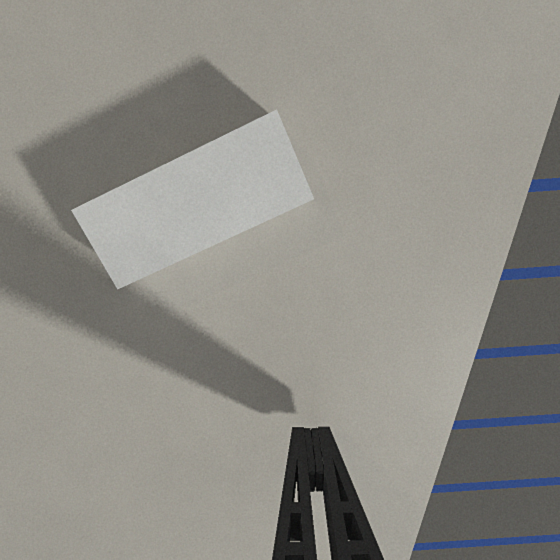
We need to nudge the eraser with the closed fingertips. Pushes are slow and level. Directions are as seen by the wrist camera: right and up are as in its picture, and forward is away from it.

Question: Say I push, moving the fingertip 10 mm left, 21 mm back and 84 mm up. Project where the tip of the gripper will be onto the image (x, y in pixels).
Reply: (277, 138)

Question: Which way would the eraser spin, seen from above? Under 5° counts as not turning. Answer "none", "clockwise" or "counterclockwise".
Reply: counterclockwise
